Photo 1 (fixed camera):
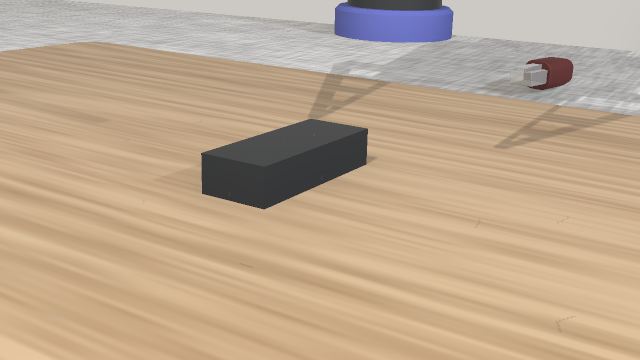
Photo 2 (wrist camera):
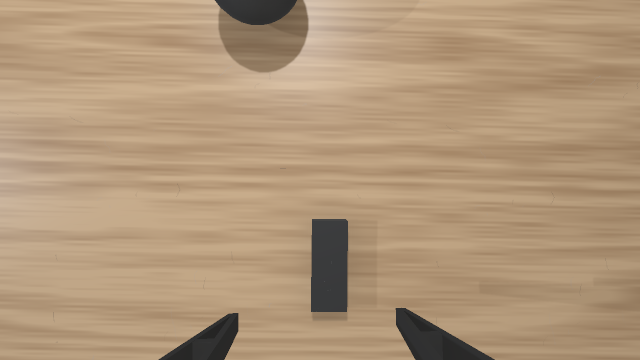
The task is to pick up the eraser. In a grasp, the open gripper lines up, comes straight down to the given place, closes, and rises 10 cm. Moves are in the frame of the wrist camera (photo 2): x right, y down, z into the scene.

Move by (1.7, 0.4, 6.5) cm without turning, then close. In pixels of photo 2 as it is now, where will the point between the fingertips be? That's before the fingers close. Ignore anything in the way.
(346, 280)

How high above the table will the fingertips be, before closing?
1.6 cm

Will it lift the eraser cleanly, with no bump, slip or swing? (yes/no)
no

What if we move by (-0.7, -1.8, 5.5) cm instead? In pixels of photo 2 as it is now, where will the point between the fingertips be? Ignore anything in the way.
(306, 247)

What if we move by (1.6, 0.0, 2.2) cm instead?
(351, 299)

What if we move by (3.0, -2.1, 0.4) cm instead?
(388, 265)

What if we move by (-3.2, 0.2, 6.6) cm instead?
(264, 275)

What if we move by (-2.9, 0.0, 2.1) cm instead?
(256, 300)

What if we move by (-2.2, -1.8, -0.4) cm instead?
(260, 277)

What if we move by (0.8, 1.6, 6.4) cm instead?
(331, 300)
